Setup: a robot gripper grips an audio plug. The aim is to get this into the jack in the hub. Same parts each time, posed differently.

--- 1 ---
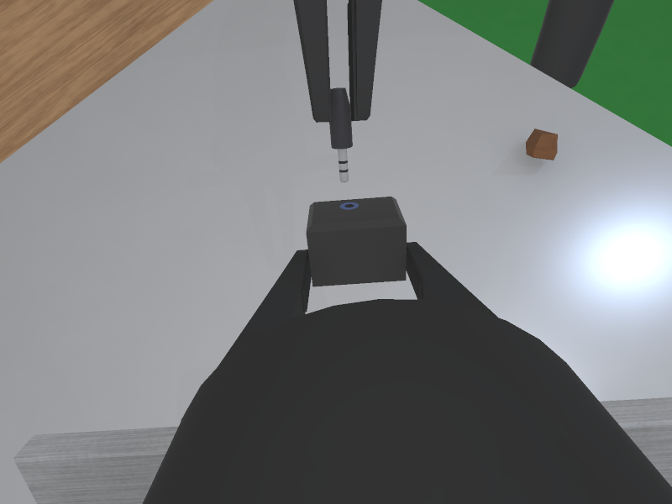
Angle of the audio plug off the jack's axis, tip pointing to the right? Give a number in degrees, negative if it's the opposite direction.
0
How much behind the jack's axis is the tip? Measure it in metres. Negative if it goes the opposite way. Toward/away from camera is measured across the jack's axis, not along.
0.000
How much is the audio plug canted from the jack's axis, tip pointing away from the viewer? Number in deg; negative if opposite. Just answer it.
0
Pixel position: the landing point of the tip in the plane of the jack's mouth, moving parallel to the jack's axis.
(346, 205)
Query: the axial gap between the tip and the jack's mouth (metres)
0.010

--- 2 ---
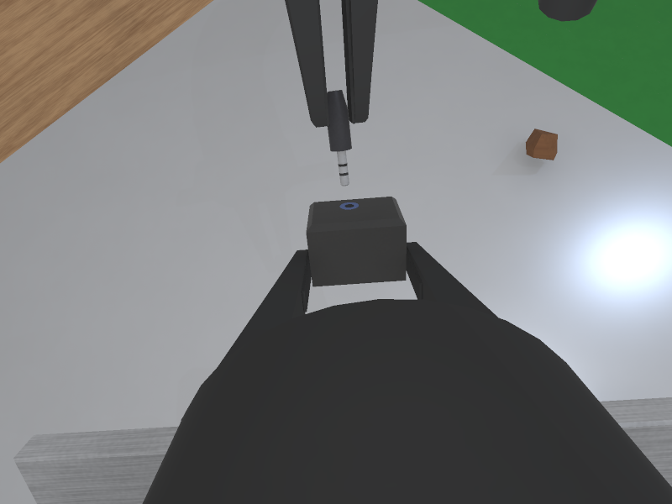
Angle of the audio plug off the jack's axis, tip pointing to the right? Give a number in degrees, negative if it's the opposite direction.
2
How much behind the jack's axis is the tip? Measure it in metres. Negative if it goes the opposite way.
-0.003
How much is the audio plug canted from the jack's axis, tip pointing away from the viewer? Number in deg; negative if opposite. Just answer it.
-4
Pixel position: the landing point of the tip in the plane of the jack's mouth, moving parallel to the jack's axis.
(346, 208)
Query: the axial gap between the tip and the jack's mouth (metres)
0.010

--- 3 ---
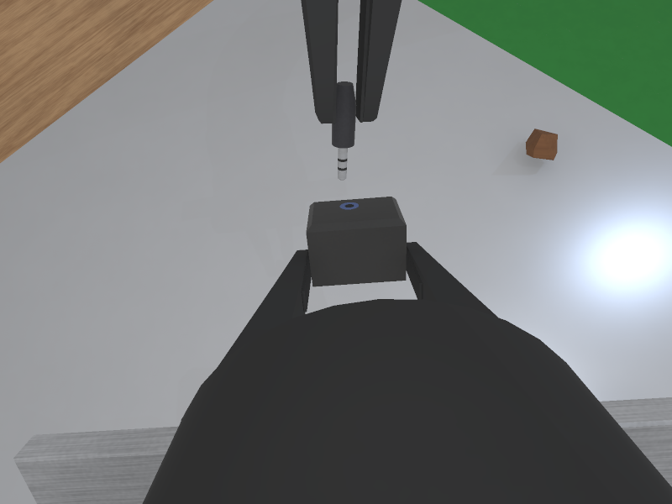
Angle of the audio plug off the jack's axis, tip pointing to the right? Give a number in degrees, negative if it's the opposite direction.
-5
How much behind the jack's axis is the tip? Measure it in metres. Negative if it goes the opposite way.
-0.006
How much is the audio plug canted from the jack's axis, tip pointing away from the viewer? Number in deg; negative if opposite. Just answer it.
9
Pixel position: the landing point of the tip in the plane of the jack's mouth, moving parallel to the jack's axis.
(344, 211)
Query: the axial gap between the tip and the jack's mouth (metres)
0.014

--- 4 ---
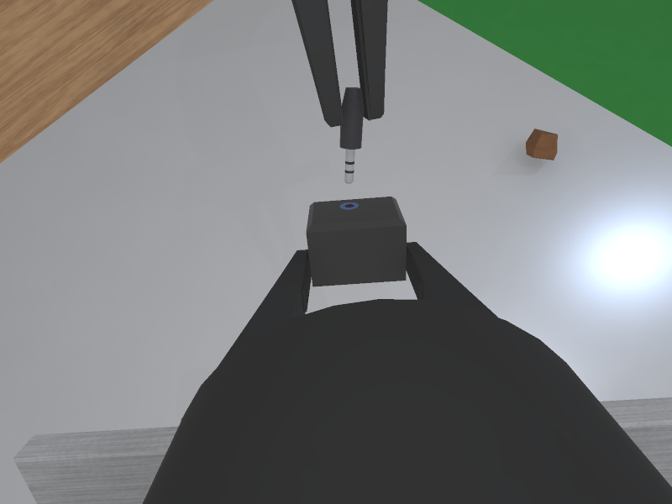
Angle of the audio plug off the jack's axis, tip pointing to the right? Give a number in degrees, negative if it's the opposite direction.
-6
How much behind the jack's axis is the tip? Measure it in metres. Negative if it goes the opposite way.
-0.002
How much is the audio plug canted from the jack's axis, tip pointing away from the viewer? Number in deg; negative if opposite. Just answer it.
-1
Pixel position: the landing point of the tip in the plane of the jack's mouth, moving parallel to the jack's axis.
(350, 207)
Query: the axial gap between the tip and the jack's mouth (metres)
0.011

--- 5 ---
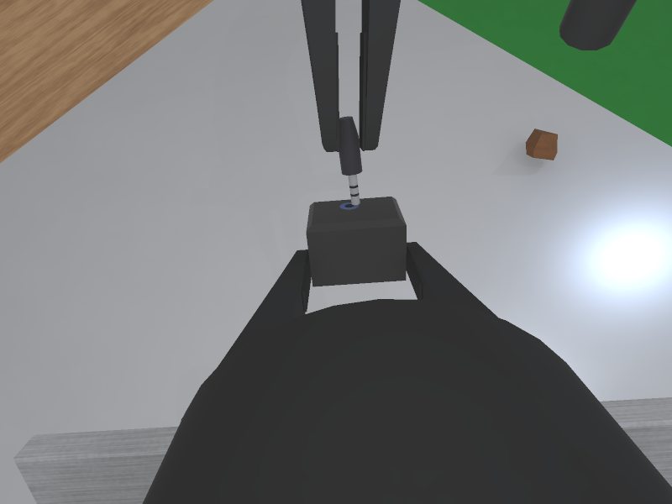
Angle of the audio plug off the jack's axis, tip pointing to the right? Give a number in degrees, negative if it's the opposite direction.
4
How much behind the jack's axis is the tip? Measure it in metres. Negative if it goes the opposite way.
0.000
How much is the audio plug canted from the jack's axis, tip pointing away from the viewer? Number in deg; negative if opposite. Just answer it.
1
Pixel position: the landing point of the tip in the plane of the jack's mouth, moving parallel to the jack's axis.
(355, 205)
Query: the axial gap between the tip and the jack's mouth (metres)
0.000

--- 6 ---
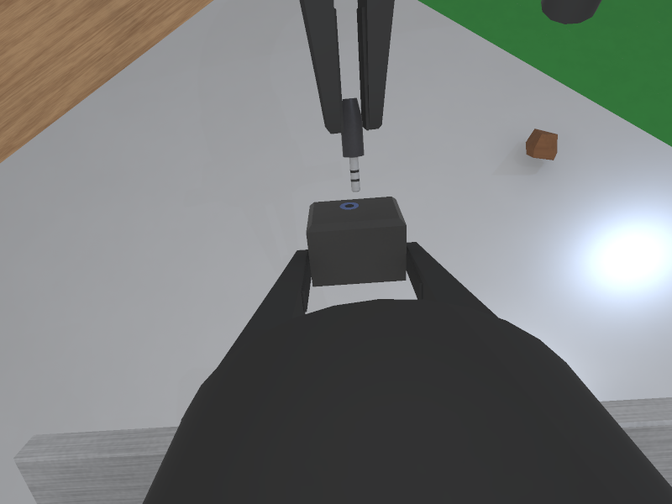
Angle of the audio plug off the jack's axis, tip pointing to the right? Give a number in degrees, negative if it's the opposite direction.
1
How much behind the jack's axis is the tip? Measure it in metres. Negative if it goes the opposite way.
-0.002
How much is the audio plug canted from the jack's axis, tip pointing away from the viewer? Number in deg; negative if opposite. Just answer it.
-7
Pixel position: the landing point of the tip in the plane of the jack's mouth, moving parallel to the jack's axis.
(356, 207)
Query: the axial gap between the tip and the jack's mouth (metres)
0.007

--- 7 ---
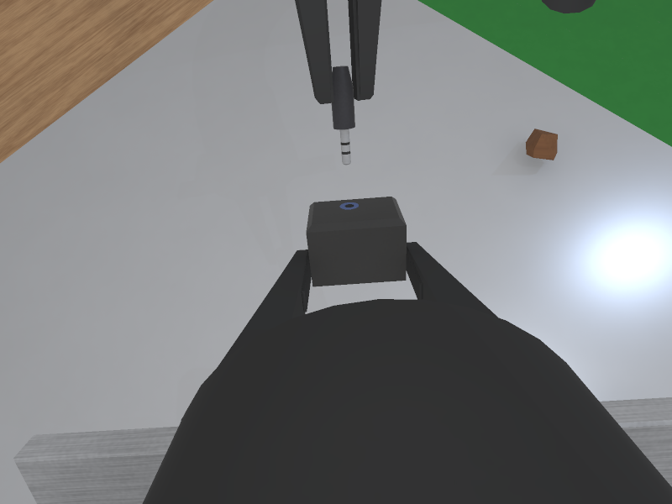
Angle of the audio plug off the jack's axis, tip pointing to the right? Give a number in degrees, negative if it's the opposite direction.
0
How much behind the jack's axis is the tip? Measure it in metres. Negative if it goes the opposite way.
0.000
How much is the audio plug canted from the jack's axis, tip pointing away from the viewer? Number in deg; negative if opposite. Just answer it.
0
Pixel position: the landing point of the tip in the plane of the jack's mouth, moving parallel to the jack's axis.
(349, 205)
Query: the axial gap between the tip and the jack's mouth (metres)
0.018
